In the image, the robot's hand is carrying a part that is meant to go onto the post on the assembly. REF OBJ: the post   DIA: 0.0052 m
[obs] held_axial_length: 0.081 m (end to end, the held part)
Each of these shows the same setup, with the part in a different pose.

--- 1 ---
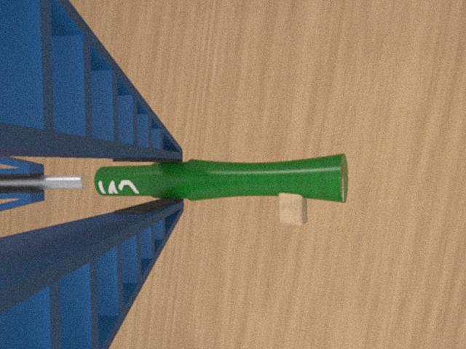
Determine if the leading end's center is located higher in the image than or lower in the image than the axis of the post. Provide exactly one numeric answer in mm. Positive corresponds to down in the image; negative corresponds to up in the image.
-0.2
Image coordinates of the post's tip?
(85, 181)

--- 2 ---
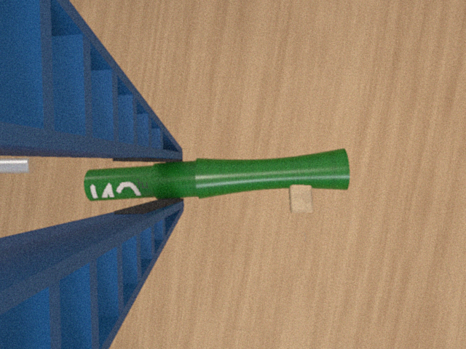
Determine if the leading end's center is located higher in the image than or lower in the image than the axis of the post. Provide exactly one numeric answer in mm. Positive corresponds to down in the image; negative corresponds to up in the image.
6.8
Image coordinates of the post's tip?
(32, 165)

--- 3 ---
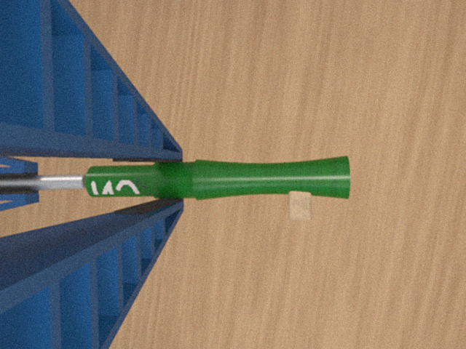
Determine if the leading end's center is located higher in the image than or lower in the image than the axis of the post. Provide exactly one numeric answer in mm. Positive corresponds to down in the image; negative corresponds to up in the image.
0.0
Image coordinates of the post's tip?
(86, 181)
